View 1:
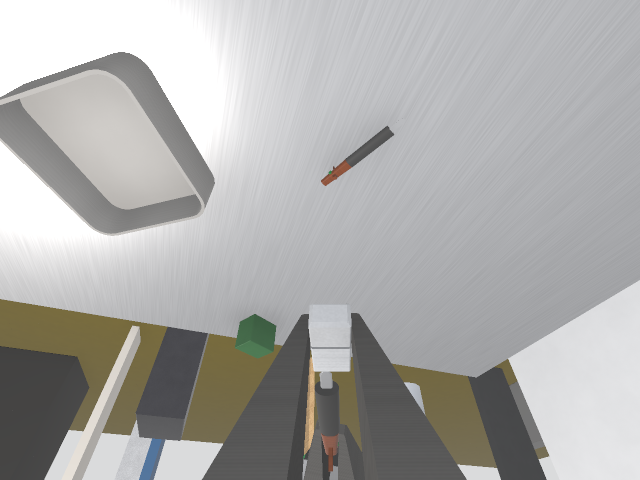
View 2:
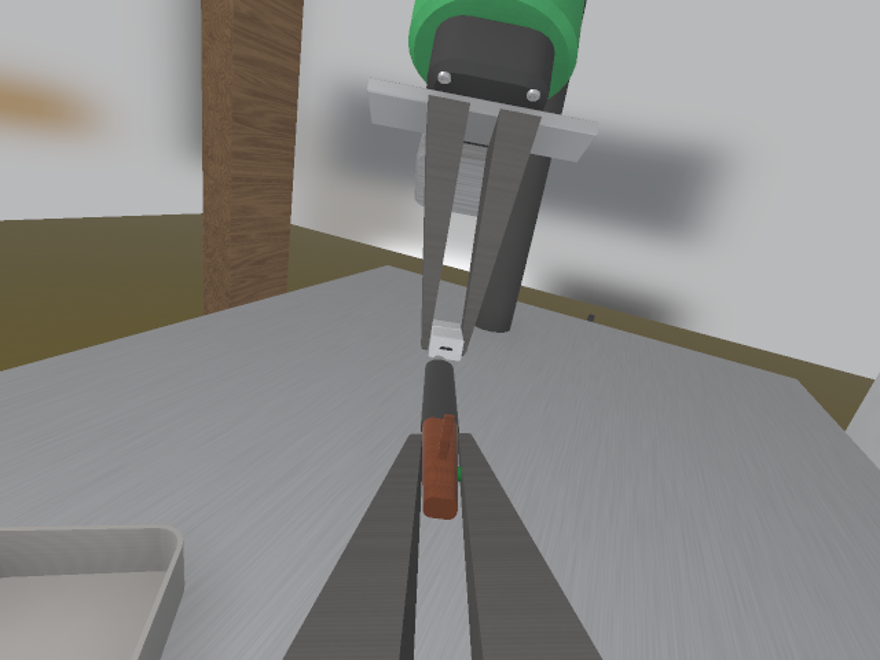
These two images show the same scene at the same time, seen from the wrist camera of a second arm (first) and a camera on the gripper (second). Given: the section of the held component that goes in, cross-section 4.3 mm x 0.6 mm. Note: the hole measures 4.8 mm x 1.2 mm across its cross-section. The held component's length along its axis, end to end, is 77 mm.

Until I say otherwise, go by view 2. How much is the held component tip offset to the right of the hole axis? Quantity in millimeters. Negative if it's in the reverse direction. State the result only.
-2

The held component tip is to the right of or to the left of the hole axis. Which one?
left

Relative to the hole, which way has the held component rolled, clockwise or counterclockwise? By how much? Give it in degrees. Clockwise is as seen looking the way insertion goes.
0.0°
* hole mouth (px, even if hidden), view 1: (331, 359)
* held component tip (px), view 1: (325, 371)
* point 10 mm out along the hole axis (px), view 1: (332, 375)
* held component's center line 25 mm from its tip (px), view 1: (327, 403)
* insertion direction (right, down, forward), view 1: [-0.05, -0.77, -0.64]
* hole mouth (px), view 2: (446, 348)
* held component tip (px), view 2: (439, 356)
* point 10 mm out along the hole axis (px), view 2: (446, 358)
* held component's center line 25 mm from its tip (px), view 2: (439, 385)
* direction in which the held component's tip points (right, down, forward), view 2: [0.00, -0.28, 0.96]
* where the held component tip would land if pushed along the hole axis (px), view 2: (439, 348)
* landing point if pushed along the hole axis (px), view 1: (324, 358)
